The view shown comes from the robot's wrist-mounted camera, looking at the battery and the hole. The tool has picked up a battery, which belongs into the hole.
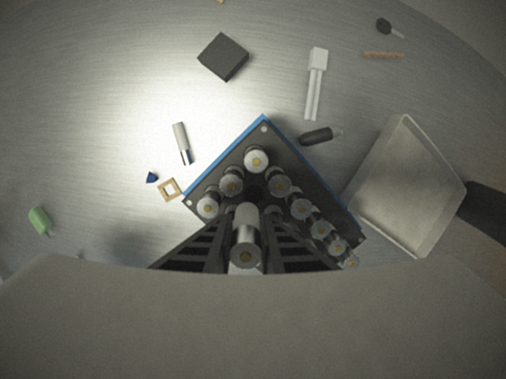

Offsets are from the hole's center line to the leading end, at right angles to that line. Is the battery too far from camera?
Yes
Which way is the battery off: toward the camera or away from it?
Away from the camera, 1.4 mm.
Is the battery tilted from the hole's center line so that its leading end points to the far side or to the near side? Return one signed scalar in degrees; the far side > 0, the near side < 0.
0
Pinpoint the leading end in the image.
[247, 212]
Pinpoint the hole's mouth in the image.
[254, 195]
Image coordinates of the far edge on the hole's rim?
[254, 204]
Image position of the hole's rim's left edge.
[244, 195]
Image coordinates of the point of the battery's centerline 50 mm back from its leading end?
[245, 256]
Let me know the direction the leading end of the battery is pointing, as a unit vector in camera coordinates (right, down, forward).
[0.00, -0.27, 0.96]
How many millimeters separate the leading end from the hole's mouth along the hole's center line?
Can't tell exactly from this far: roughly 19 to 37 mm. A closer look would help.
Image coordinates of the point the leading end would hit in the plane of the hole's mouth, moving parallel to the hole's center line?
[247, 197]
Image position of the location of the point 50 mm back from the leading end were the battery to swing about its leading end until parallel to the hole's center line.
[245, 256]
